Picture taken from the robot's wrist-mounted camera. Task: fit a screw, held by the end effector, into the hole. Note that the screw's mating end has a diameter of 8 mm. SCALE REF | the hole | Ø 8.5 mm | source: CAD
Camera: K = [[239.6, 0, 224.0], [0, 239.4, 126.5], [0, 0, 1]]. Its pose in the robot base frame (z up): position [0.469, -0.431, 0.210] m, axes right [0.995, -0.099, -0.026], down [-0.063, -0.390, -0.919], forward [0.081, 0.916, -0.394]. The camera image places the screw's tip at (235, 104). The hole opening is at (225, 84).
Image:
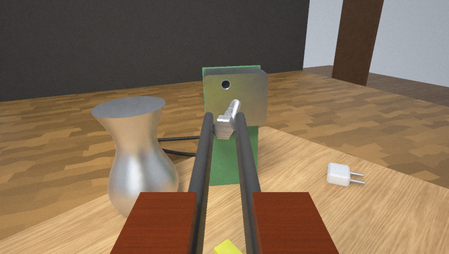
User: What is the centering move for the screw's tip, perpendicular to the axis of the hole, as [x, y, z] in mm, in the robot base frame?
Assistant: [-0.7, 0.0, -0.3]

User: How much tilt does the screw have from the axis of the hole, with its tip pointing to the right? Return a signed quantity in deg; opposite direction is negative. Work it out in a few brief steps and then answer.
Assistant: Tip at (235, 104)
30 mm back along its center line: (229, 118)
If it were straight, that would be at (242, 118)
The difference has a component of 13.2 px to the left
At about 1.53 px/mm, that's 13.2 / 1.53 = 8.6 mm
Its rear end leans asin(8.6 / 30) = 17° that way, so its tip points to the right
Answer: 17

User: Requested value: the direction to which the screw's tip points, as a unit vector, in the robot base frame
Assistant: [0.29, 0.96, -0.01]

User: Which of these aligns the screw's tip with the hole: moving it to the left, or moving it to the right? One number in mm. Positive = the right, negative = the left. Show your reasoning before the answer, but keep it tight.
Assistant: Tip at (235, 104), hole at (225, 84)
Gap along the axis ≈ 67.0 mm
Pushed straight in, it lands at (226, 84)
Its miss has a component of 0.7 px to the right
Scale that way ≈ 0.98 px/mm
Offset = 0.7 / 0.98 = 0.7 mm
Answer: -0.7

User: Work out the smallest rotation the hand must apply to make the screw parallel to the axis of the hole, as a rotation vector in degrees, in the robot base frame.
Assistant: [1, 0, 17]
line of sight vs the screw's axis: 19°
